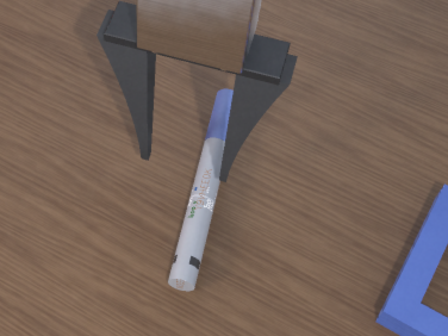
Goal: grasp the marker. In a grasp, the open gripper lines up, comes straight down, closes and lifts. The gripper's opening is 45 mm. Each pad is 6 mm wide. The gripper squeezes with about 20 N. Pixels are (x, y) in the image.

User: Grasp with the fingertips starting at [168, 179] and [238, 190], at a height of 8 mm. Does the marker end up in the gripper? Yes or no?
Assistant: Yes
